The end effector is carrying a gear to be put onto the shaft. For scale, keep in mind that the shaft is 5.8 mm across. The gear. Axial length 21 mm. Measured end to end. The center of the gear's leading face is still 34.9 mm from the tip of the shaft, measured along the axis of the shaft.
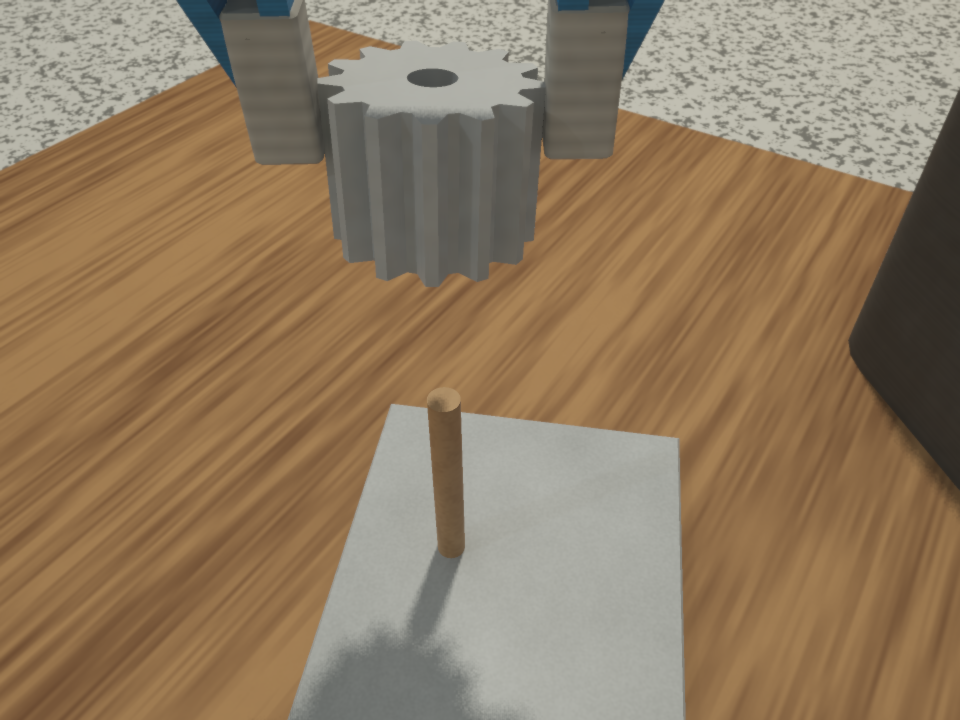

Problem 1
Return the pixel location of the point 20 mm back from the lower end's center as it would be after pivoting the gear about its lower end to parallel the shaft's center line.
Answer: (427, 94)

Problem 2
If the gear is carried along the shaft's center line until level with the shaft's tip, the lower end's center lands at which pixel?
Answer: (443, 399)

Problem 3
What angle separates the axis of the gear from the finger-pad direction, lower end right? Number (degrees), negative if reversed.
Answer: -2

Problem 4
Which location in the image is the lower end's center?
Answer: (434, 230)

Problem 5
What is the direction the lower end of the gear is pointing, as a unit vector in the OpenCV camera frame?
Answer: [-0.02, 0.77, 0.64]

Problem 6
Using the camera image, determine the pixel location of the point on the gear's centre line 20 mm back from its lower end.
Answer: (432, 89)

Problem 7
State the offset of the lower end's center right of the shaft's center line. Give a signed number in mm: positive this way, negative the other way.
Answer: 0

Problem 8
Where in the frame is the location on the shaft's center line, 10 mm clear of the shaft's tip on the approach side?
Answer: (441, 357)

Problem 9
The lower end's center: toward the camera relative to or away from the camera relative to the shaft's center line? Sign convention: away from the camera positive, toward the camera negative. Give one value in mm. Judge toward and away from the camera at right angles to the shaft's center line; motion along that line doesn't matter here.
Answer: 0

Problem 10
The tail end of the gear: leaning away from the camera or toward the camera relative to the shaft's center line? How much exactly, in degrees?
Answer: away, 5°

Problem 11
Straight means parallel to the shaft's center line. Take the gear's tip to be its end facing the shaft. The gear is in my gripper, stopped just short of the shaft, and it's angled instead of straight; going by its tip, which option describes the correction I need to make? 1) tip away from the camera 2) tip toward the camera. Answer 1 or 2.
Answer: 1

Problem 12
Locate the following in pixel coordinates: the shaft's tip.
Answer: (443, 399)

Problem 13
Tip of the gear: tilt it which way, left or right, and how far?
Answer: 2° to the right

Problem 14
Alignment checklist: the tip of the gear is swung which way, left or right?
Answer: left
